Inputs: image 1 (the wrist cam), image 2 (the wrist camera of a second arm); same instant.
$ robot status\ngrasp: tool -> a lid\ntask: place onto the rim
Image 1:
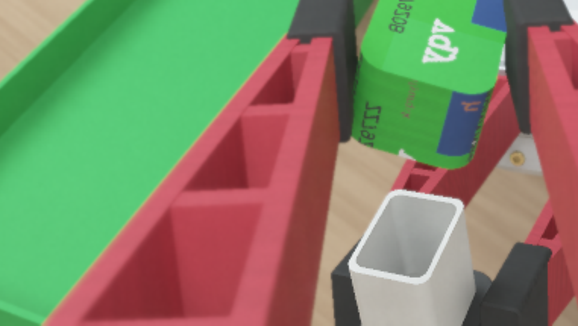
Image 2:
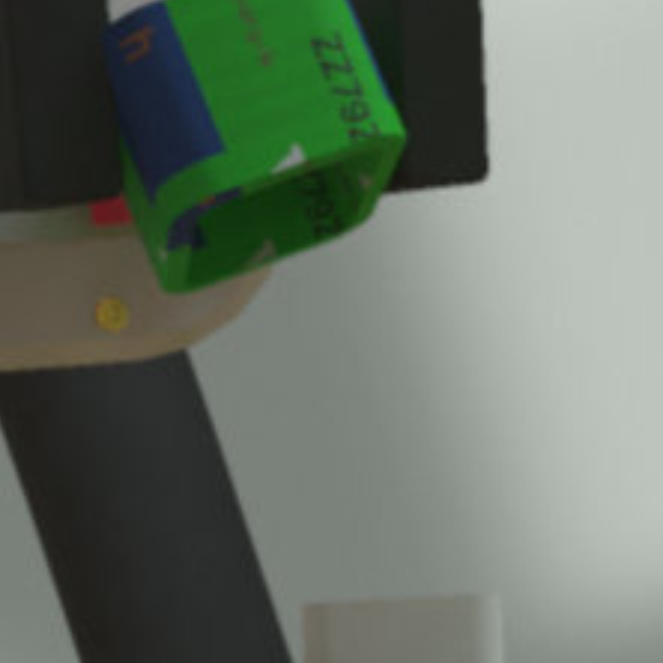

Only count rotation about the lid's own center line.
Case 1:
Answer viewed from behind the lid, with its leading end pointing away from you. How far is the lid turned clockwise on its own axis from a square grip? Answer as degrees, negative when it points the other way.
13
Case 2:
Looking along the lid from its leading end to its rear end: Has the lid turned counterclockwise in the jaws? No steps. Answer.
yes
